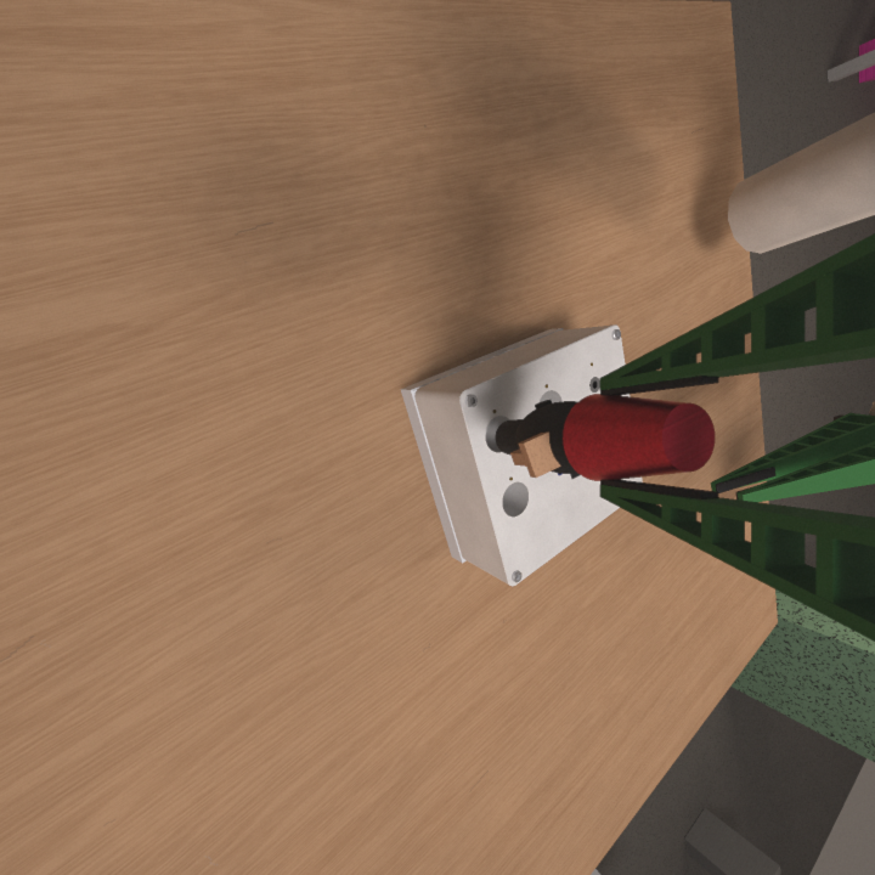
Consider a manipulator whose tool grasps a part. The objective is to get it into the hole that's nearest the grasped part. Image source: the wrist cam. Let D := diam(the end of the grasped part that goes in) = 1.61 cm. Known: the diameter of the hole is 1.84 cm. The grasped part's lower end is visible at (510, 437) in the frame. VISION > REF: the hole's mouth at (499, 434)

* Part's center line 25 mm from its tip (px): (538, 437)
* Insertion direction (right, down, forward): [-0.54, -0.12, 0.83]
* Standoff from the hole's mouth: 12 mm
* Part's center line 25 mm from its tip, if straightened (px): (550, 444)
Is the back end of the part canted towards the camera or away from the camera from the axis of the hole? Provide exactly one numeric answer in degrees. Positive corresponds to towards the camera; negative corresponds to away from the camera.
15
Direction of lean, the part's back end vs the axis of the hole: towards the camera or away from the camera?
Towards
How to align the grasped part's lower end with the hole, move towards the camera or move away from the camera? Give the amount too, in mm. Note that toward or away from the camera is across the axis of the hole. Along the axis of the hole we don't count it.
4 mm away
